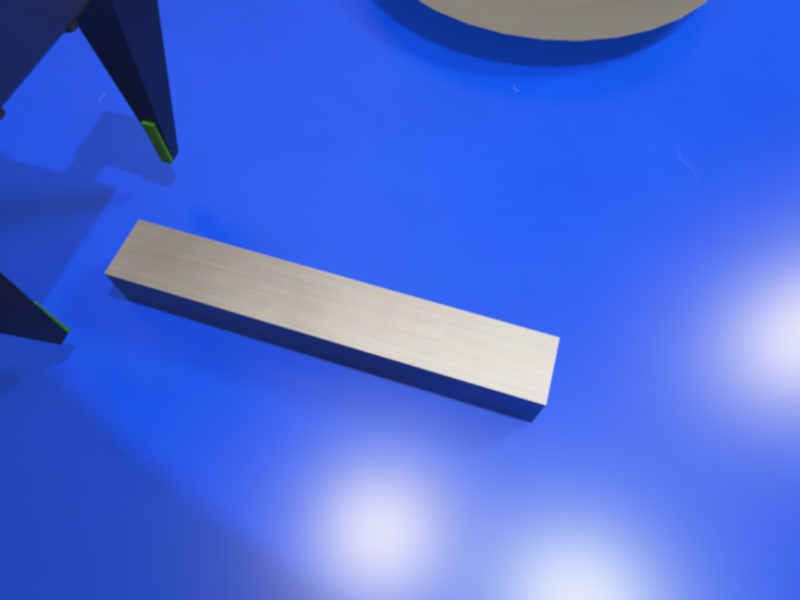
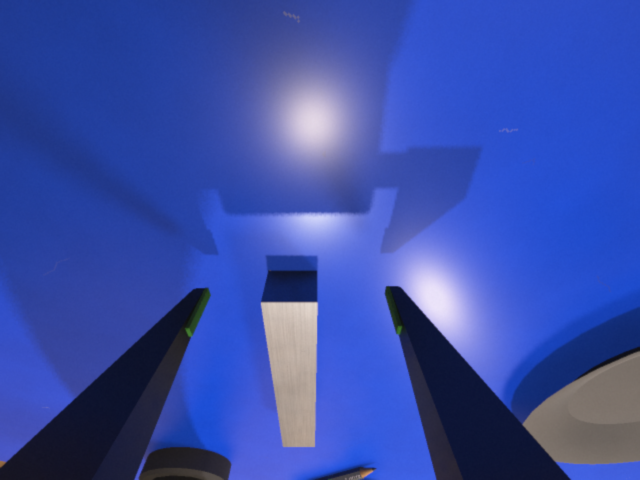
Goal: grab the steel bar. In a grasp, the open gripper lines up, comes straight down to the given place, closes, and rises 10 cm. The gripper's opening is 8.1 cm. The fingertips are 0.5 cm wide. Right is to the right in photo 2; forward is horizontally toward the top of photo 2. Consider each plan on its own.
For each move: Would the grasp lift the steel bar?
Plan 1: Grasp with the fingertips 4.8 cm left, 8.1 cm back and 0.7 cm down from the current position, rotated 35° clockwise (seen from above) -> No.
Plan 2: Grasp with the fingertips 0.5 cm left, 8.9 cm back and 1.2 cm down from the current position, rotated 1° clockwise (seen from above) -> Yes.
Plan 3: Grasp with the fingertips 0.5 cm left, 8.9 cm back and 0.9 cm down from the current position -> Yes.
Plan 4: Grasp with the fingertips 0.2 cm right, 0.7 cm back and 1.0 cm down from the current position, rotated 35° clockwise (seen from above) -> No.
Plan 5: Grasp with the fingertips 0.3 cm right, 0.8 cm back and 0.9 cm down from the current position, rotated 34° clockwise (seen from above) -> No.
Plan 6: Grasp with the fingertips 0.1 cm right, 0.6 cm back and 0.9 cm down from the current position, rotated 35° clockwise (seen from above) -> No.
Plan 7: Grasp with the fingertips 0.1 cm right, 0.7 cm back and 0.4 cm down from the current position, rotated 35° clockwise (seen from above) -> No.
